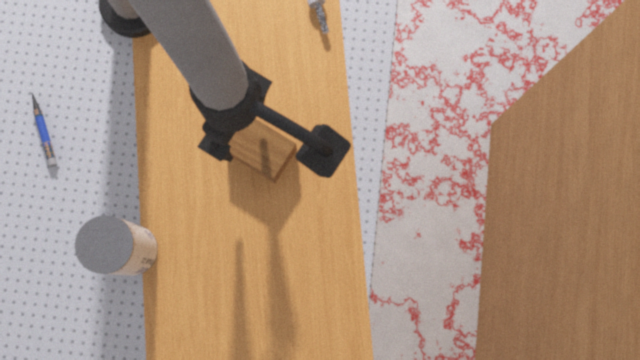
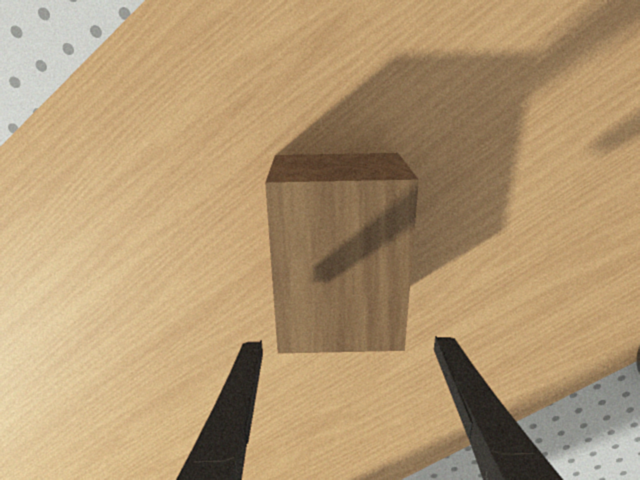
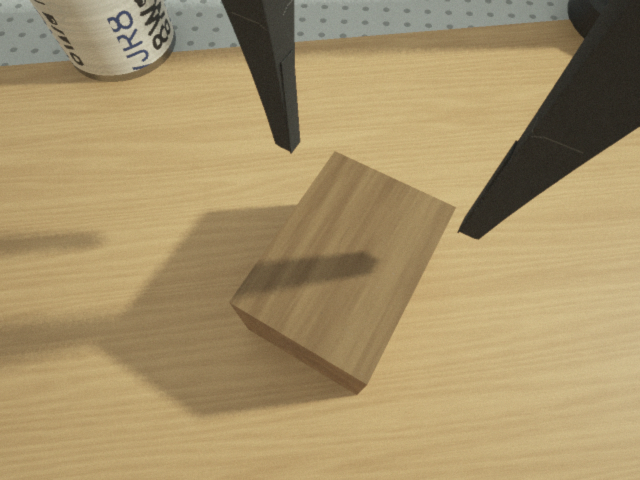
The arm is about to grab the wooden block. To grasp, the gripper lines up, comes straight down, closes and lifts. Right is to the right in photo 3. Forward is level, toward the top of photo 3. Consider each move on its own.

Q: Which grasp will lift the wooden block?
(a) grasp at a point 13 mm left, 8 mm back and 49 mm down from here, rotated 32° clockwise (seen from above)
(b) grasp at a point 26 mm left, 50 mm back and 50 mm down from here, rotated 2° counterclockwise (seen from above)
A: (b)
